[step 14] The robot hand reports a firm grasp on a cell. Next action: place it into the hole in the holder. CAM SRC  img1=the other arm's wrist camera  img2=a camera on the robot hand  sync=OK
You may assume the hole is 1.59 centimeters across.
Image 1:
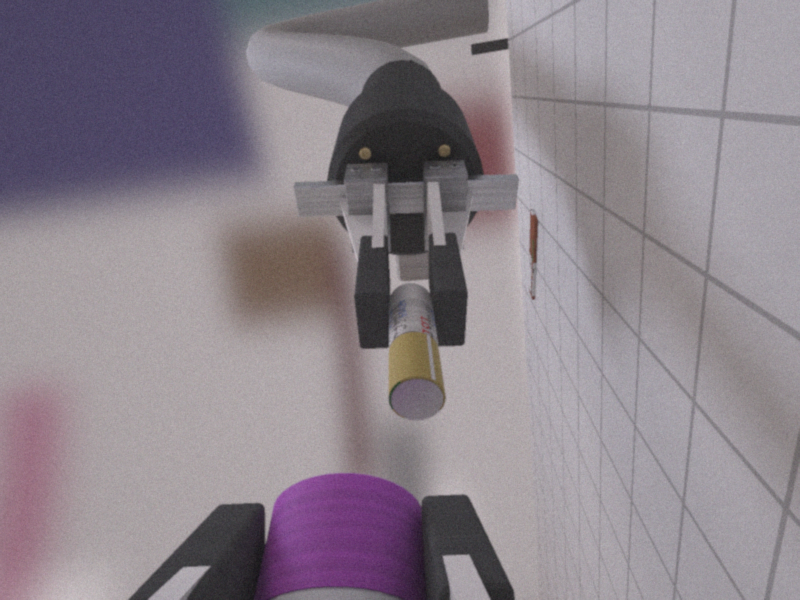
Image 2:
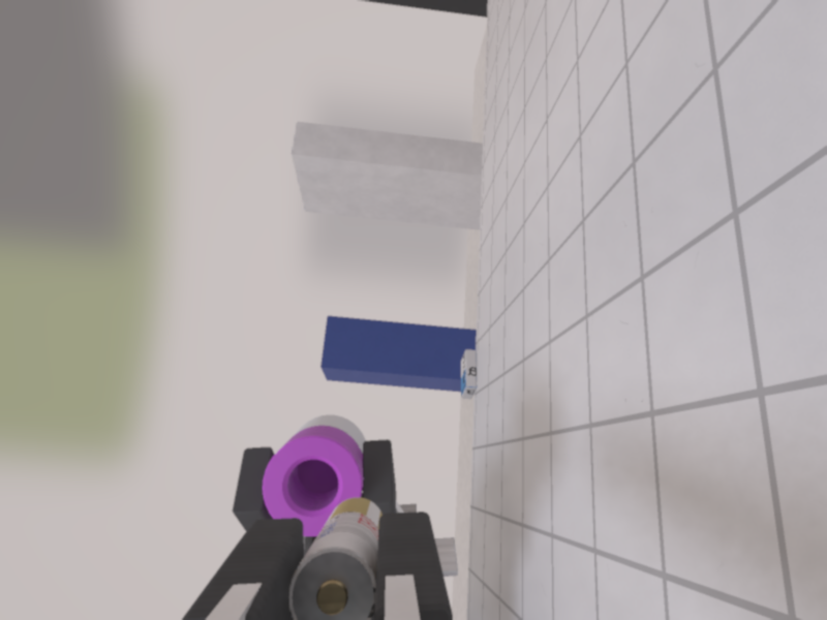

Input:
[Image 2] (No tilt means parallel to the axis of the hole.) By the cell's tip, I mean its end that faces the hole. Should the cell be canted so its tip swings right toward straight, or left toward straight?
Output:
Left
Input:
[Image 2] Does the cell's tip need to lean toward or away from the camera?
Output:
It needs to lean toward the camera.
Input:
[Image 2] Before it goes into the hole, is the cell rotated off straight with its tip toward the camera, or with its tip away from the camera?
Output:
It's rotated with its tip away from the camera.
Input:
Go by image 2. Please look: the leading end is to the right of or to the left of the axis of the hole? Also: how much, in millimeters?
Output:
right, 15.3 mm
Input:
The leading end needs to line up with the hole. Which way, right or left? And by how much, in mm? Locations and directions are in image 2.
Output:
left, 15.3 mm
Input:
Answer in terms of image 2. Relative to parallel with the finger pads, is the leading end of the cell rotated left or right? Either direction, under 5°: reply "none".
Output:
none
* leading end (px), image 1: [417, 399]
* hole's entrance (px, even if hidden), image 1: [348, 514]
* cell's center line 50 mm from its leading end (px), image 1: [410, 301]
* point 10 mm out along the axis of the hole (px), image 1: [351, 471]
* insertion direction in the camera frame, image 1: [0.01, 0.61, -0.79]
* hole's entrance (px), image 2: [312, 486]
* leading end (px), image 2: [356, 526]
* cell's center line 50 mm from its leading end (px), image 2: [332, 595]
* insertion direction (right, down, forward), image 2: [-0.05, 0.06, 1.00]
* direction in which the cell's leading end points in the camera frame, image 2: [-0.03, 0.20, 0.98]
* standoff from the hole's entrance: 27.6 mm
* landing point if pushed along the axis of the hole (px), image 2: [362, 493]
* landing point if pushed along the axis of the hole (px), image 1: [422, 504]
